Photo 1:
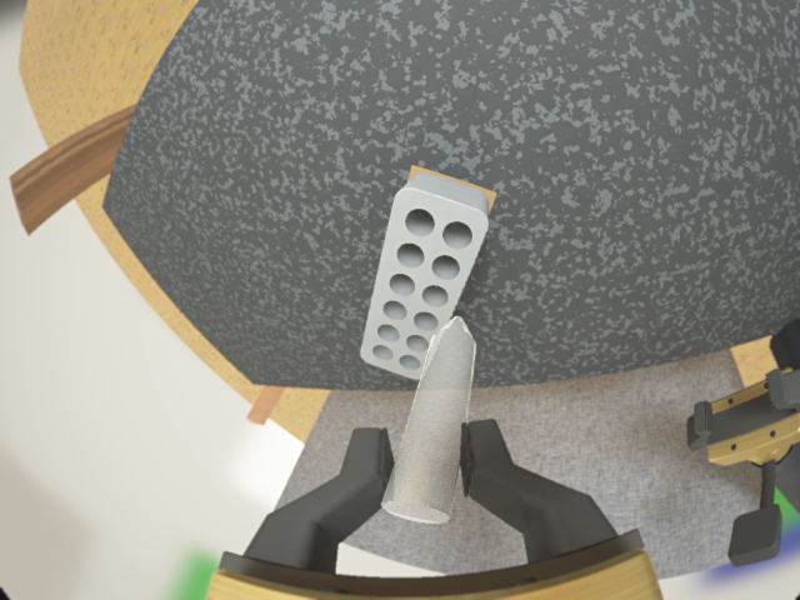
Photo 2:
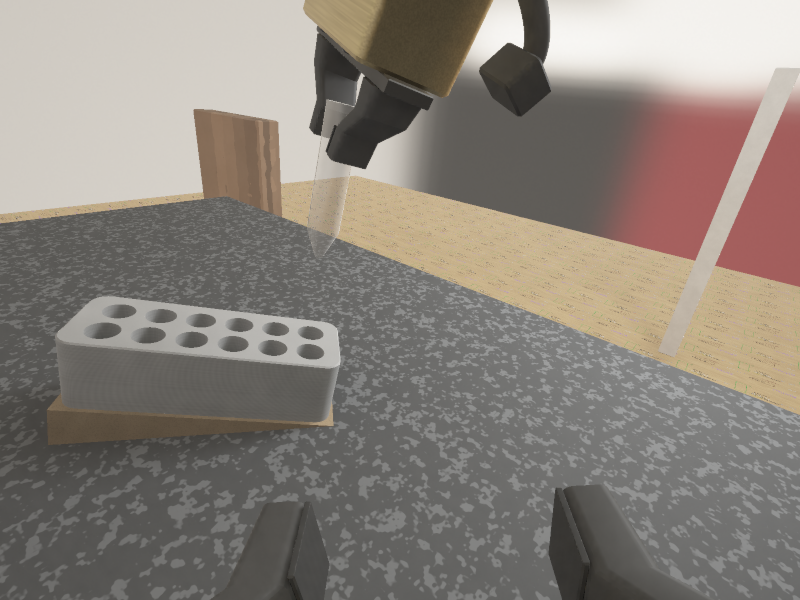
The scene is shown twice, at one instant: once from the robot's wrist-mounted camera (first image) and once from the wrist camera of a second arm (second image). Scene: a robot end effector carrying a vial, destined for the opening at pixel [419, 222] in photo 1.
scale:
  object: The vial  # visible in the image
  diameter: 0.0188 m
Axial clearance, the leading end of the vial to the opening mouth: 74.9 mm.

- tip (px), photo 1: [457, 320]
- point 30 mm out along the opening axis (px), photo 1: [409, 241]
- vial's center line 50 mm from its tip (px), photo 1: [439, 411]
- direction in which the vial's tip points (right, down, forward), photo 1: [0.25, -0.54, 0.81]
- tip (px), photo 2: [318, 256]
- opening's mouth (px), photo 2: [310, 332]
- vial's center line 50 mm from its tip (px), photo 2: [332, 173]
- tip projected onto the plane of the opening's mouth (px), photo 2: [300, 359]
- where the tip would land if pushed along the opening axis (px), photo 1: [469, 249]

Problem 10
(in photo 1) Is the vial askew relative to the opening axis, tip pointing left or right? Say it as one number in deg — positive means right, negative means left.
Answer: 0

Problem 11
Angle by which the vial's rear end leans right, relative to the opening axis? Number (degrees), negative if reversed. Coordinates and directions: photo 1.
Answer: 0

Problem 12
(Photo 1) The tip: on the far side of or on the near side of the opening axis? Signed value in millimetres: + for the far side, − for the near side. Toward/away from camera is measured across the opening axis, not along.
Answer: 6.3

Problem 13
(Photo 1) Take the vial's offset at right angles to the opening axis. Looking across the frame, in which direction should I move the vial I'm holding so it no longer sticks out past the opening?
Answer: To the left.
